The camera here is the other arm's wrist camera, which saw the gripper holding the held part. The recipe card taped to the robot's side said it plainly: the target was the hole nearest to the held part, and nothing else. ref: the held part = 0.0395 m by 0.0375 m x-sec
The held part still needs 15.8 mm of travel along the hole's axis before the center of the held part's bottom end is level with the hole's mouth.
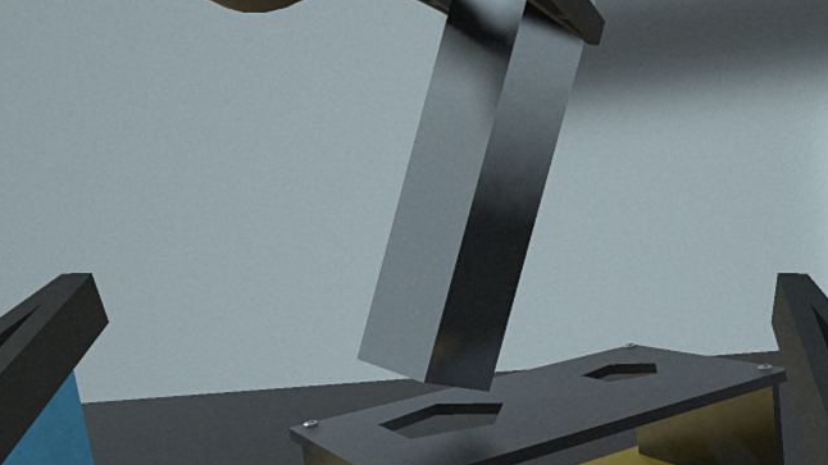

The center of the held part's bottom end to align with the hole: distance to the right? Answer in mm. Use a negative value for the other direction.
4.2
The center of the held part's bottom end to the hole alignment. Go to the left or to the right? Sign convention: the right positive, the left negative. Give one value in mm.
4.2
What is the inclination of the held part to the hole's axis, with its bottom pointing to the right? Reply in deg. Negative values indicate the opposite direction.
-22.5
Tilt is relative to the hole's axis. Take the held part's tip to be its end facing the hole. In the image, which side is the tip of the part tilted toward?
Left
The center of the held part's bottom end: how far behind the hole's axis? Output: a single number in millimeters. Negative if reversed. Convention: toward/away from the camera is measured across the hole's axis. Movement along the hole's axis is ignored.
-3.6
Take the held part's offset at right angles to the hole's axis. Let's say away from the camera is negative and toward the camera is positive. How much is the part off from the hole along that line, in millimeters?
+3.6 mm
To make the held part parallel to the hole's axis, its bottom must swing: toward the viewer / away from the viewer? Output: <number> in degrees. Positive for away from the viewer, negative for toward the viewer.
3.2
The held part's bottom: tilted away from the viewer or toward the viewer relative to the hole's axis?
toward
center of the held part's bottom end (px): (424, 372)
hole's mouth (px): (444, 418)
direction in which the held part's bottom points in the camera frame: [-0.27, 0.96, 0.05]
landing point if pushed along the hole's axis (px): (431, 423)
